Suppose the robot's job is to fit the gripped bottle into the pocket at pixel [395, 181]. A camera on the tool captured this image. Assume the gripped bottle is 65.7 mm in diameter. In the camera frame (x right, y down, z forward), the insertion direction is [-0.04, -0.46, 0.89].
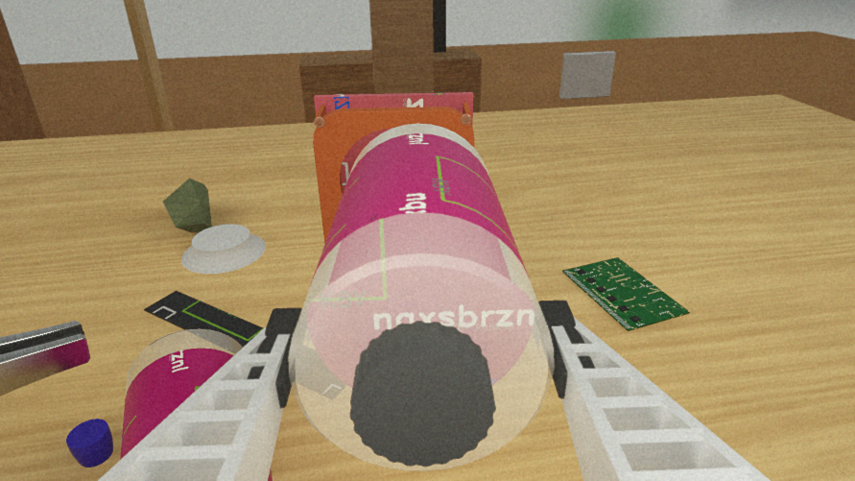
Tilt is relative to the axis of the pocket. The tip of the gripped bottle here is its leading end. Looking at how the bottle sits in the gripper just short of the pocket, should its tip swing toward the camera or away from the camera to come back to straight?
Its tip should swing 5° toward the camera.
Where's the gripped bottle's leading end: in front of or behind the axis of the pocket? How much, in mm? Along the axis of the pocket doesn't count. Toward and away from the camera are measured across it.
in front, 29 mm
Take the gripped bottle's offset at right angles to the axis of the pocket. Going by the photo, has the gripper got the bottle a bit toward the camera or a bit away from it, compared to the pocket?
A bit toward the camera, 29 mm.
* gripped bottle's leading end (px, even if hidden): (419, 192)
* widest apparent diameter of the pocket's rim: 111 px
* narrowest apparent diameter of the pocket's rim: 101 px
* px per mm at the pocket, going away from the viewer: 1.5
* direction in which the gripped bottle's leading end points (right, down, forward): [-0.03, -0.39, 0.92]
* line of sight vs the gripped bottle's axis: 20°
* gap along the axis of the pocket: 79 mm
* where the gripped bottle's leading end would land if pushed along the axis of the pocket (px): (417, 136)
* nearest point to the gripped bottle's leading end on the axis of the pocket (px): (391, 246)
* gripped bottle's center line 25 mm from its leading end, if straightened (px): (420, 217)
